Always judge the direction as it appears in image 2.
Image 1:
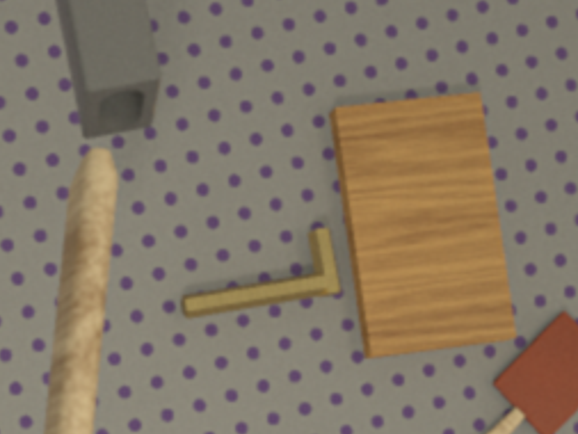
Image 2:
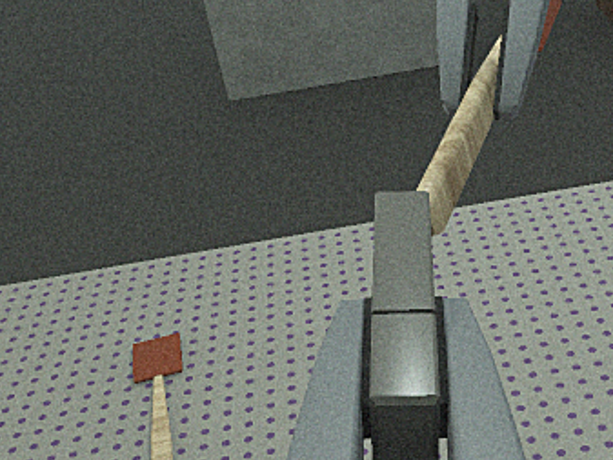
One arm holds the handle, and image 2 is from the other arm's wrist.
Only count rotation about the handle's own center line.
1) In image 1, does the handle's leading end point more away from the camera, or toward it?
away
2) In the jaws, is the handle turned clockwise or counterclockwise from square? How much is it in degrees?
counterclockwise, 17 degrees
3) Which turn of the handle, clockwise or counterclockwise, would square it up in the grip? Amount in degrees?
clockwise, 17 degrees
